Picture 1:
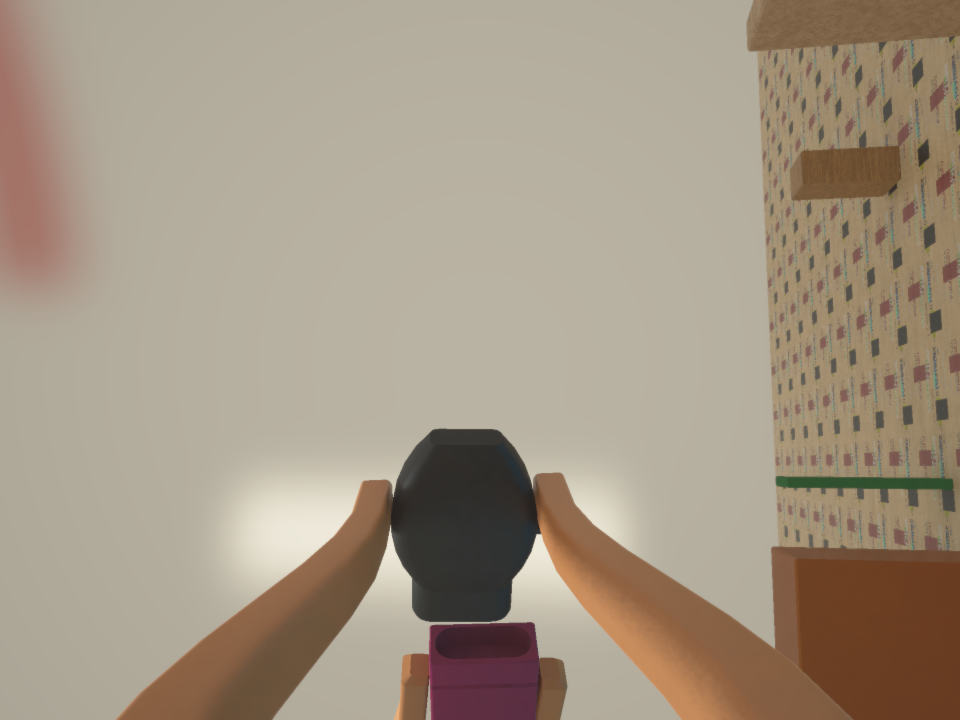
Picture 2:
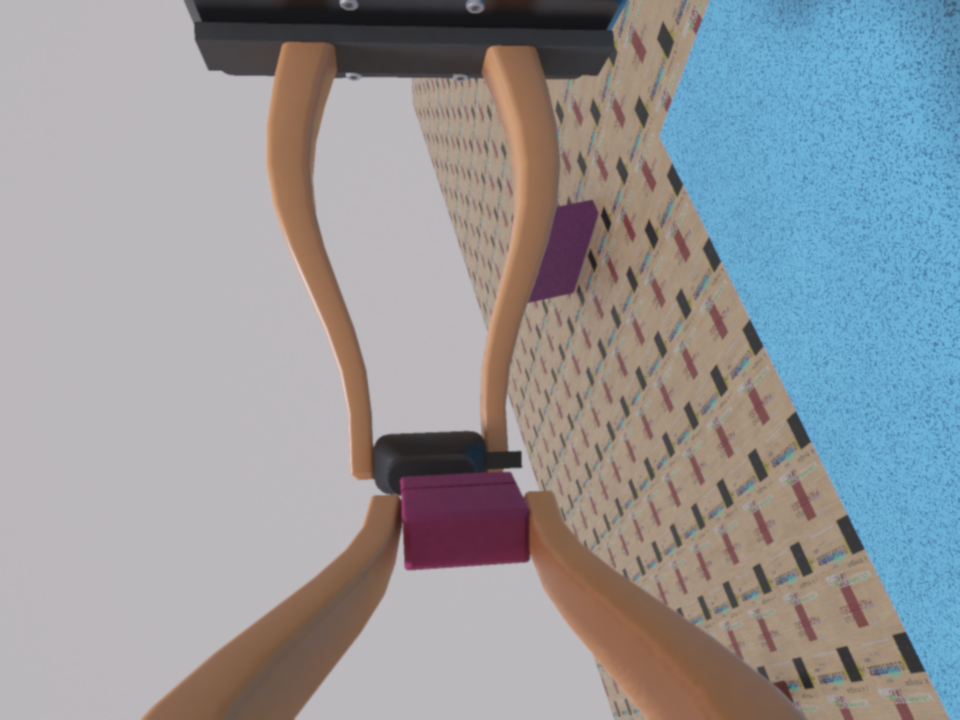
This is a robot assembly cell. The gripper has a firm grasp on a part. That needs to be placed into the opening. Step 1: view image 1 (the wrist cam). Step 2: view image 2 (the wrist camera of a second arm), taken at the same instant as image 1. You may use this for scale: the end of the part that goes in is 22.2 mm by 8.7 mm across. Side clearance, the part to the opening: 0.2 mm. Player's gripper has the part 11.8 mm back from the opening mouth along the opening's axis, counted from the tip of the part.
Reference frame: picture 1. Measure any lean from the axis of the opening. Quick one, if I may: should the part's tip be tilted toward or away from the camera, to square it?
Away
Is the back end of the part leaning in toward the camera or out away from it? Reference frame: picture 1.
away
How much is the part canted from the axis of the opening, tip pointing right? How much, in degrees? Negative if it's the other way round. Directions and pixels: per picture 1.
-1
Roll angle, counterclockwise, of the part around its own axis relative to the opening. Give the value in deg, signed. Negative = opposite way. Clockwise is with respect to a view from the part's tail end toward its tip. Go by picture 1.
0
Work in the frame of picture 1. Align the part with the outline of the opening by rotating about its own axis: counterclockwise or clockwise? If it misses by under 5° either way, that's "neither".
neither
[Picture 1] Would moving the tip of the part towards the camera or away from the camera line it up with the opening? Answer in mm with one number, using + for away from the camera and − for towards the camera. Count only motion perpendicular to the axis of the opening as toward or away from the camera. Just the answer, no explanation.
1.1
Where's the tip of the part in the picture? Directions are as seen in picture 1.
(461, 609)
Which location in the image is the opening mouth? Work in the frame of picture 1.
(483, 642)
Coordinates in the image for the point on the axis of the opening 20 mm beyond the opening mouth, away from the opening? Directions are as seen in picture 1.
(483, 579)
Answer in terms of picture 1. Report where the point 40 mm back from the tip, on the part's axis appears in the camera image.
(465, 449)
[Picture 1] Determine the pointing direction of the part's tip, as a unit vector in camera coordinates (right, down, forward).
[-0.03, 0.94, 0.35]
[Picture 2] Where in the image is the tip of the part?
(432, 478)
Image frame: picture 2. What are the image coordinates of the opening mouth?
(457, 498)
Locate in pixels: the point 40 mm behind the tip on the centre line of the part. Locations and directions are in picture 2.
(429, 453)
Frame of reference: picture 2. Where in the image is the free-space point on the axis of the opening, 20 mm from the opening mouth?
(450, 469)
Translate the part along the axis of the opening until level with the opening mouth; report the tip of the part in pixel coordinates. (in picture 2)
(435, 495)
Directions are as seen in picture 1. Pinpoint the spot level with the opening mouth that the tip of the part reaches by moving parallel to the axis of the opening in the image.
(461, 645)
